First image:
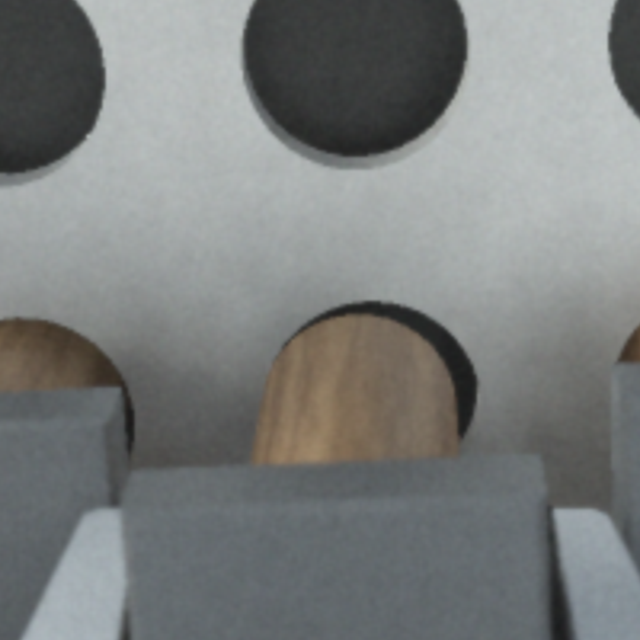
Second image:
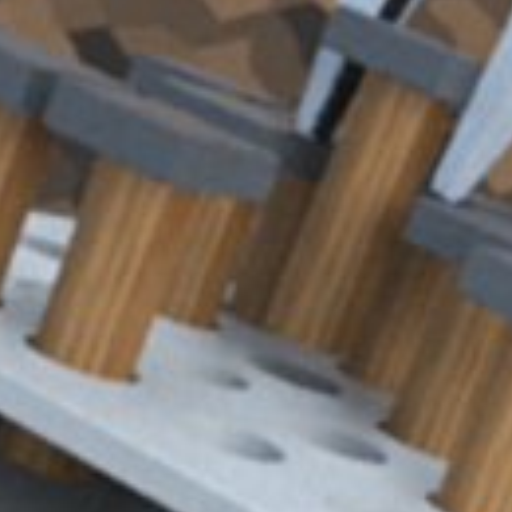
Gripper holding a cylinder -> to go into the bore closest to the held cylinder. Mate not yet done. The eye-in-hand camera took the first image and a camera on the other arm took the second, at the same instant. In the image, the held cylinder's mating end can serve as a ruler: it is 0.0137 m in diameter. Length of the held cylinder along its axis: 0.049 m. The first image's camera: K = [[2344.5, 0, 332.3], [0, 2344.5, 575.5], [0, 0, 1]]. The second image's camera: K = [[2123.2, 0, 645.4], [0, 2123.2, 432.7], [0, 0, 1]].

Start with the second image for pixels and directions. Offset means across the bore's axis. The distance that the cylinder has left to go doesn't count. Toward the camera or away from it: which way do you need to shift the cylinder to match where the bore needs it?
Away
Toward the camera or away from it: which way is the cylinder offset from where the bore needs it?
Toward
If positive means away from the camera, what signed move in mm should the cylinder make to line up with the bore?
+2.0 mm
